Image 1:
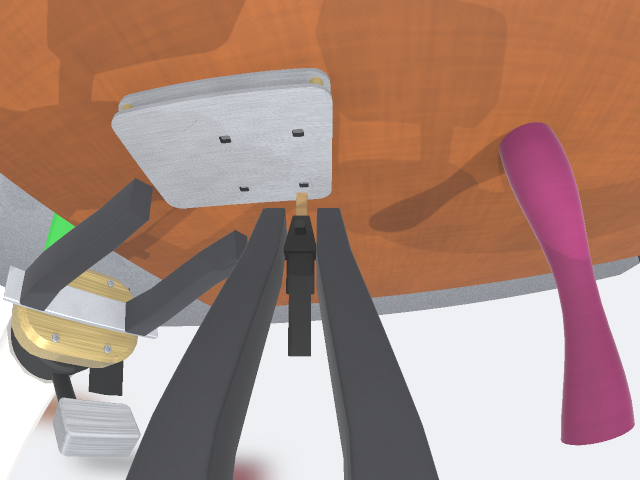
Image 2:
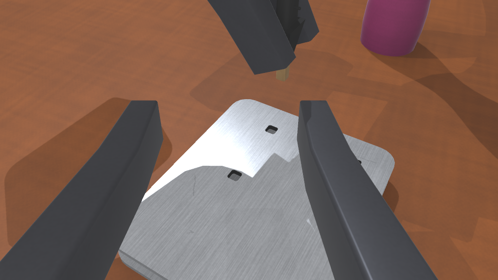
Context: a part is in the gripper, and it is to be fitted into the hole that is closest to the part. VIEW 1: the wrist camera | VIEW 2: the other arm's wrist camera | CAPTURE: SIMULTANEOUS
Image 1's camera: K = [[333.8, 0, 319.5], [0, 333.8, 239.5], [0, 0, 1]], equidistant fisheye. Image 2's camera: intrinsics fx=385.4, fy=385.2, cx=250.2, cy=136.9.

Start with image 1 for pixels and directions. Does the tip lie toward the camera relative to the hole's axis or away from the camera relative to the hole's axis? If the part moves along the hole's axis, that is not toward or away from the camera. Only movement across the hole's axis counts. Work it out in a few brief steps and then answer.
Image 1: tip at x=301, y=195, hole at x=298, y=133
Image 2: tip at x=282, y=77, hole at x=271, y=129
Let g be the gap along the axis, d the offset away from image 1's camera, and s the offset to the right in image 1
s ≈ 1.0 mm
In image 1 it looks 22.3 mm out along the axis: 0.73 g + 0.68 d = 22.3
In image 2 it looks 20.1 mm out along the axis: 0.73 g - 0.33 d + 0.6 s = 20.1
Solving: g = 28.0 mm, d = 2.8 mm
Final answer: Away
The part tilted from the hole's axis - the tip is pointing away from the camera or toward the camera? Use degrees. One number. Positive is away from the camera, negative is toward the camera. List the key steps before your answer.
If it were straight, the part would be seen about 58° from end-on
It's seen about 59° from end-on
Its back end leans 59 - 58 = 1° away from the camera, so its tip points toward the camera
Final answer: -1
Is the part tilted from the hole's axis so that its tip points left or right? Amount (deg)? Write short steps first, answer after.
Tip at x=301, y=195
50 mm back along its center line: x=299, y=336
If it were straight, that would be at x=306, y=336
The difference has a component of 7.0 px left
At about 3.26 px/mm, that's 7.0 / 3.26 = 2.1 mm
Its back end leans asin(2.1 / 50) = 2° that way, so its tip points right
Final answer: 2° right
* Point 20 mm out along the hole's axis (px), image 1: x=298, y=173
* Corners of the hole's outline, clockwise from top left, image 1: x=292, y=129, x=303, y=129, x=303, y=136, x=293, y=137
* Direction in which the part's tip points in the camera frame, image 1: [-0.01, -0.92, 0.40]
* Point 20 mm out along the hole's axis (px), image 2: x=273, y=93
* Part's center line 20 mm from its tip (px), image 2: x=285, y=31
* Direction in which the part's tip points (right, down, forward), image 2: [0.00, 0.68, 0.73]
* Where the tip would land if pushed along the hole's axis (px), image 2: x=278, y=130
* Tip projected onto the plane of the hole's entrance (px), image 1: x=300, y=137
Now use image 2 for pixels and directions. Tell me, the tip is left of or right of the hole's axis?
Right
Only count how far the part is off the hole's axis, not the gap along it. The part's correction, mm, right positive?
-2.8 mm
